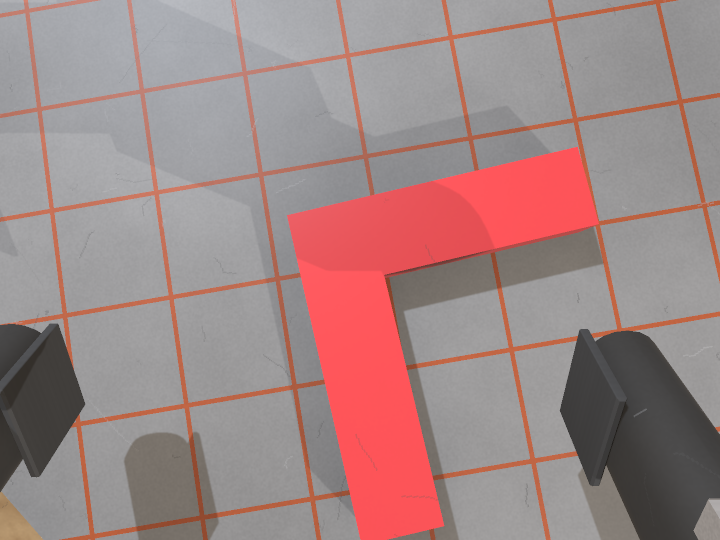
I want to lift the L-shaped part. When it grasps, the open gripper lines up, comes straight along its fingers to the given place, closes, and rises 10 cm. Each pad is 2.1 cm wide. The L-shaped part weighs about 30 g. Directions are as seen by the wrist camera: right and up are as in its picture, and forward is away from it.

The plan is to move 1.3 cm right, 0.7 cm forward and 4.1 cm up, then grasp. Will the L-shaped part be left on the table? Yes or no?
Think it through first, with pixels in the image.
Open fingertips: [152, 163] and [617, 166]
Their height above the table: 3.1 cm
Way in: clear.
Between the pads: nothing. They close 1.5 cm short of it.
Answer: Yes
